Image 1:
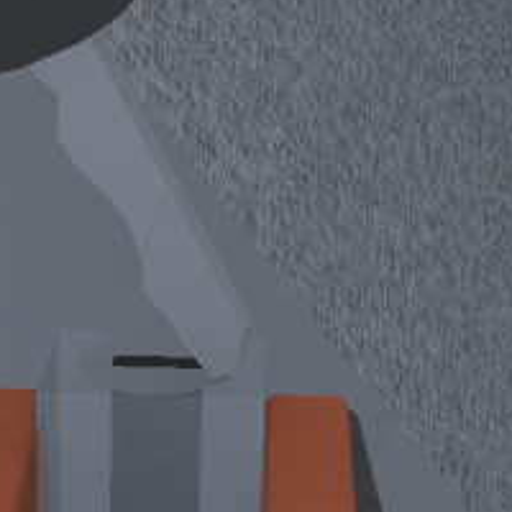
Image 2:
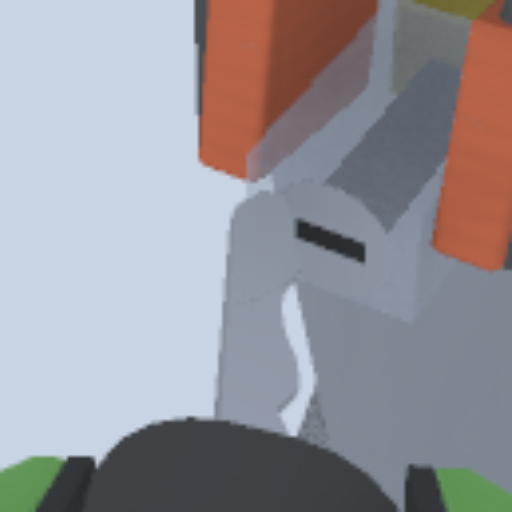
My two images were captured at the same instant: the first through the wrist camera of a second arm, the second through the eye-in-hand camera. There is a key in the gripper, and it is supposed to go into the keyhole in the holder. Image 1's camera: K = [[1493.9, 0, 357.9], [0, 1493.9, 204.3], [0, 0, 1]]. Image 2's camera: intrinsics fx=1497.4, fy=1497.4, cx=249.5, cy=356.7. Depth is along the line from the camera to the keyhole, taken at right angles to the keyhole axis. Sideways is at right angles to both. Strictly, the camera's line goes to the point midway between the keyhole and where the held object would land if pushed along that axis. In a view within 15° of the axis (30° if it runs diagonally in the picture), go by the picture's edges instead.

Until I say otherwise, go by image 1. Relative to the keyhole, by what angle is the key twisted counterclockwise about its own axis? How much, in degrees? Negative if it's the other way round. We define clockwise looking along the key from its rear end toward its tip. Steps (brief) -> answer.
Across its tip, its midline runs from [217, 372] to [239, 365]
Matched to the keyhole, that would run from [216, 374] to [239, 364]
So it's rolled about 18° clockwise
=> -18
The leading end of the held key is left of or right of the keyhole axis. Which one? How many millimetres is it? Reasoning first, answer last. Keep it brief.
Tip at [228, 369], keyhole at [157, 362]
Gap along the axis ≈ 0.7 mm
Pushed straight in, it lands at [228, 377]
Its miss has a component of 70.9 px right
Scale that way ≈ 12.75 px/mm
Offset = 70.9 / 12.75 = 5.6 mm
=> Right, 5.6 mm
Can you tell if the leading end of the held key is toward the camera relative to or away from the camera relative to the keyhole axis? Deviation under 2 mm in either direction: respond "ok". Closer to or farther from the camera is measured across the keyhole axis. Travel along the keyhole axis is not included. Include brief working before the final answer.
Image 1: tip at [228, 369], keyhole at [157, 362]
Image 2: tip at [270, 200], keyhole at [329, 240]
Let g be the gap along the axis, d the offset away from image 1's camera, and s the offset to the right in image 1
s ≈ 5.6 mm
In image 1 it looks -0.6 mm out along the axis: 0.92 g + 0.39 d - 0.01 s = -0.6
In image 2 it looks -6.3 mm across the axis (right is positive): 0.48 d - 0.88 s = -6.3
Solving: g = 0.6 mm, d = -2.9 mm
=> Toward
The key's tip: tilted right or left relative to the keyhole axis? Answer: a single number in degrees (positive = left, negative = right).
-28
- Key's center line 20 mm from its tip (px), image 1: [108, 145]
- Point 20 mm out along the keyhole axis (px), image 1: [160, 117]
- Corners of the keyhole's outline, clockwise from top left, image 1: [114, 355], [202, 357], [201, 369], [111, 367]
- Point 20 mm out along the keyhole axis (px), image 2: [213, 383]
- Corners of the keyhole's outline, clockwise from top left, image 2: [295, 217], [365, 243], [364, 263], [294, 237]
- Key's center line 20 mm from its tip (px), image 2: [261, 365]
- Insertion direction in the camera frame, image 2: [0.50, -0.63, 0.59]
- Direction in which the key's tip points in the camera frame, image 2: [0.05, -0.73, 0.68]
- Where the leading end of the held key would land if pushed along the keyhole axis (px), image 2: [274, 195]
